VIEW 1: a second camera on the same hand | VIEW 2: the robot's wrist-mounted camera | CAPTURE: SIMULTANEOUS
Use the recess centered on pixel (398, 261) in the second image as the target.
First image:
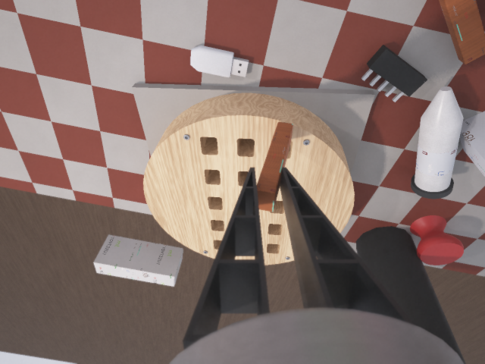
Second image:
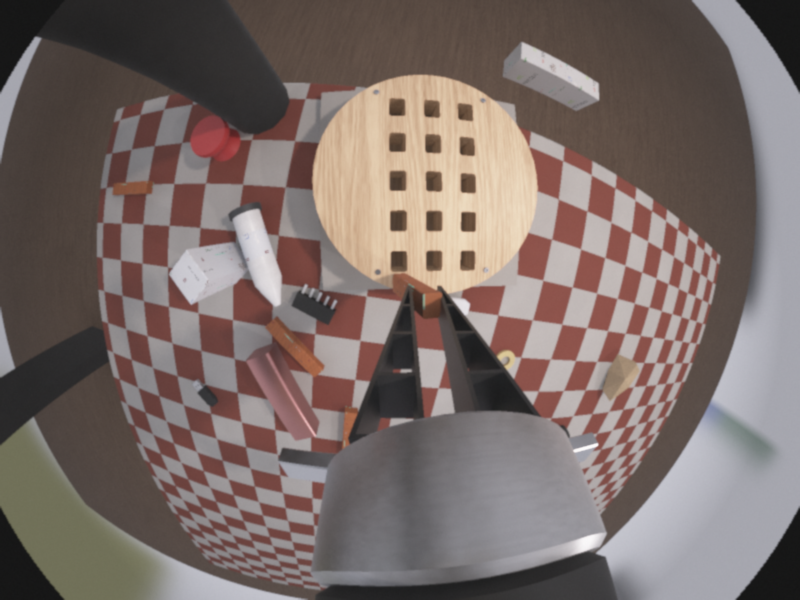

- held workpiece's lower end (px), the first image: [284, 131]
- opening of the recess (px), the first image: [282, 149]
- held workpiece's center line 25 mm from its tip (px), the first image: [278, 151]
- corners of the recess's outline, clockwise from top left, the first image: [274, 139], [292, 140], [290, 158], [273, 158]
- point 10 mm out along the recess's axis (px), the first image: [283, 157]
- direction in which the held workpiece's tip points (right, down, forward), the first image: [0.26, -0.65, 0.72]
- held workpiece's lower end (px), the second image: [399, 282]
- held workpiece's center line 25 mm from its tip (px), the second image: [408, 288]
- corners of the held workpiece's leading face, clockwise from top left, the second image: [392, 273], [406, 272], [406, 290], [392, 291]
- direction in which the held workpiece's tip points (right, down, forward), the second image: [-0.26, -0.24, 0.94]
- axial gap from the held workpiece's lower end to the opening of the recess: 0.0011 m
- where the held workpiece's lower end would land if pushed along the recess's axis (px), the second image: [399, 282]
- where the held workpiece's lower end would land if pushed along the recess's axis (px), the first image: [284, 130]
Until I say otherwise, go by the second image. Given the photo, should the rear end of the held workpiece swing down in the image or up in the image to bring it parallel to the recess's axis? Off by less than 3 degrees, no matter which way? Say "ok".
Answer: ok
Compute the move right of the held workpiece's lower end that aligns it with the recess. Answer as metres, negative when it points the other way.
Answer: -0.0004
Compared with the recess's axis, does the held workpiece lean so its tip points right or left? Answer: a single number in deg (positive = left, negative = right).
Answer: +9.4
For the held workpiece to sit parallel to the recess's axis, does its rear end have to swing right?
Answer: no
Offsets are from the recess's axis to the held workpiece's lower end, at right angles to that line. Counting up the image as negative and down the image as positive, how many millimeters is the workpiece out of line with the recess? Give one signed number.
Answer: +16.6 mm
